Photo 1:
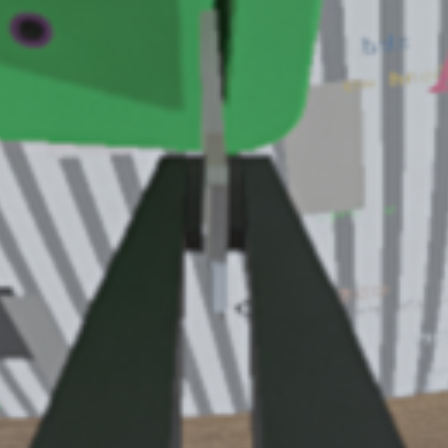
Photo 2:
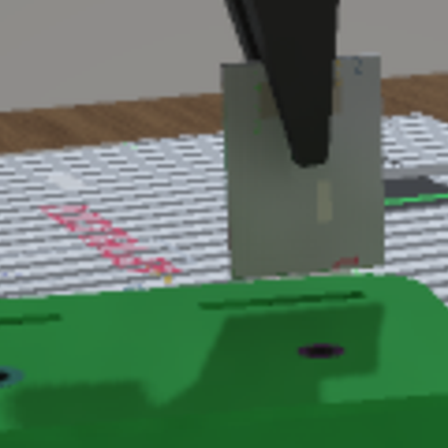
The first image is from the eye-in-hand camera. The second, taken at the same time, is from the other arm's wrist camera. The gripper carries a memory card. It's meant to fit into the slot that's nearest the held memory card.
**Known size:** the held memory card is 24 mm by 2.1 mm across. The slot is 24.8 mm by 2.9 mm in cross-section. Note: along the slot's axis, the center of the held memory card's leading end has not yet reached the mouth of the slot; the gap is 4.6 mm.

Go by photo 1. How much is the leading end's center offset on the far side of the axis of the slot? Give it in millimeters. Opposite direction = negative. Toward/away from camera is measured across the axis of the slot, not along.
4
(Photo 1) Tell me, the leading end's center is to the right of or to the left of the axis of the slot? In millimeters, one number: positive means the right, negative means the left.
-2
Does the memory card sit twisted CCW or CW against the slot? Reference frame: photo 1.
It sits twisted 3° CCW.
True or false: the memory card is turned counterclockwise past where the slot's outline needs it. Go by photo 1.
True
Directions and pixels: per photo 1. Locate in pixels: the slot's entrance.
(220, 38)
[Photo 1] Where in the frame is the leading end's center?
(207, 78)
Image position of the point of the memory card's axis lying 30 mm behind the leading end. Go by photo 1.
(217, 242)
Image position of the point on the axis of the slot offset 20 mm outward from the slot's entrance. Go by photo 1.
(221, 134)
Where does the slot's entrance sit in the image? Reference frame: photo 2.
(283, 300)
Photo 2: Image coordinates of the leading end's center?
(308, 272)
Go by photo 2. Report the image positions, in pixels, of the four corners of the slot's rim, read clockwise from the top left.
(202, 304), (359, 292), (363, 297), (204, 309)
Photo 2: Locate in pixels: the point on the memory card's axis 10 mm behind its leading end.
(305, 207)
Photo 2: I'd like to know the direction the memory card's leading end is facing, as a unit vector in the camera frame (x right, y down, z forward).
[0.03, 0.95, 0.31]
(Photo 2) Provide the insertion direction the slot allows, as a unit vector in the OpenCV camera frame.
[0.02, 0.94, 0.35]
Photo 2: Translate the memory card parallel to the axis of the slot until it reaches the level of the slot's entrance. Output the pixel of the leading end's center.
(308, 301)
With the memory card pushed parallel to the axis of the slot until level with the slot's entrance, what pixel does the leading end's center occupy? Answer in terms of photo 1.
(208, 58)
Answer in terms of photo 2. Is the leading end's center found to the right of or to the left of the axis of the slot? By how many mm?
Right, 4 mm
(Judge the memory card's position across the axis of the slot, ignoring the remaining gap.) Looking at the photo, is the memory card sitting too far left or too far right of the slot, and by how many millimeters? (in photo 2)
Too far right, 4 mm
